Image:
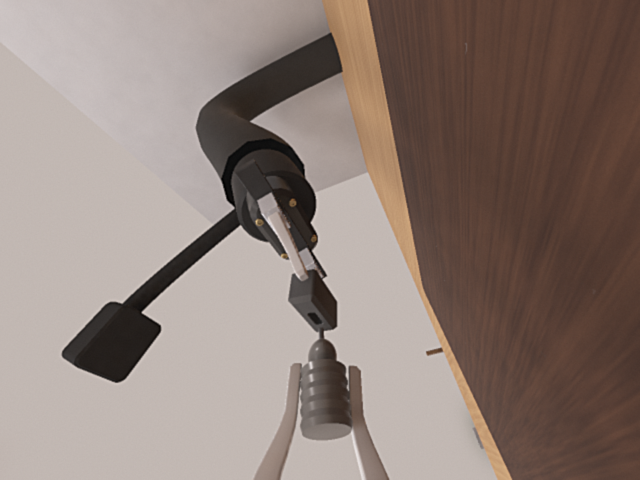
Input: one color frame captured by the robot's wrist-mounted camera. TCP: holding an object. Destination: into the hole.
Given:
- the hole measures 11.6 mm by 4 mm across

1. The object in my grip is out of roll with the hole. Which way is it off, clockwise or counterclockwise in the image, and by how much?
Clockwise, by 23°.
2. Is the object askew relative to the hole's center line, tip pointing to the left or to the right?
Left
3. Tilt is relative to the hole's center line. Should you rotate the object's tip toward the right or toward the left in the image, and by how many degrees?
Toward the right, 5°
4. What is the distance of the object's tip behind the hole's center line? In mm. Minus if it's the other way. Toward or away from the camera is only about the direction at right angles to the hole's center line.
8
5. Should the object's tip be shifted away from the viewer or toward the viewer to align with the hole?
Toward
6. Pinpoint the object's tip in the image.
(320, 332)
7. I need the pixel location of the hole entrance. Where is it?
(315, 318)
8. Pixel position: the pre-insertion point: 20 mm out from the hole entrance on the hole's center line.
(312, 362)
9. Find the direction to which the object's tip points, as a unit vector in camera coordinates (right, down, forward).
[-0.05, -0.67, 0.74]
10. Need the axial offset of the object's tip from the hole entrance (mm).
3 mm
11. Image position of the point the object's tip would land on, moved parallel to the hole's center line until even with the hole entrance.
(321, 327)
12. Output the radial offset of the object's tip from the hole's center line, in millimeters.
9 mm
